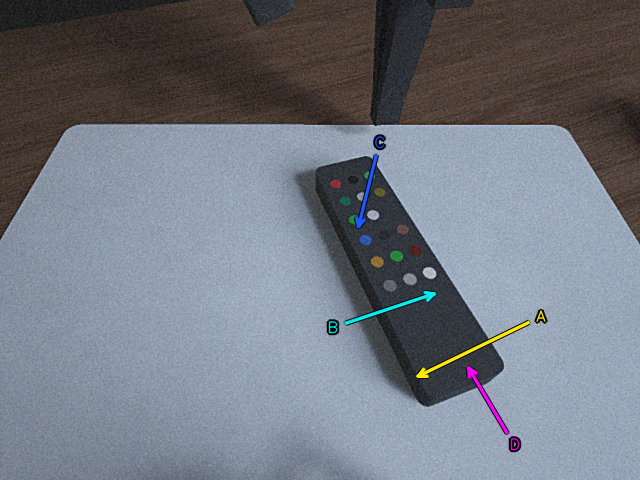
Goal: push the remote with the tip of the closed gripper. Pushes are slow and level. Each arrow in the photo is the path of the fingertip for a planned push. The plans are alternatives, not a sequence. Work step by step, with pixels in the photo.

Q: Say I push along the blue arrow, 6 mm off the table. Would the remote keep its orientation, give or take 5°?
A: Center of mass: (391, 258)
Path: (376, 155) to (358, 226)
Looking along the push, its line passes 23 mm right of the center of mass.
Pushing on the right turns it counterclockwise.
Answer: No.

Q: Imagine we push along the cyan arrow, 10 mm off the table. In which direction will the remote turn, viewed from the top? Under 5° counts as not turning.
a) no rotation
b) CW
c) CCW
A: Center of mass: (391, 258)
Path: (346, 323) to (433, 293)
Looking along the push, its line passes 29 mm right of the center of mass.
Pushing on the right turns it counterclockwise.
Answer: c
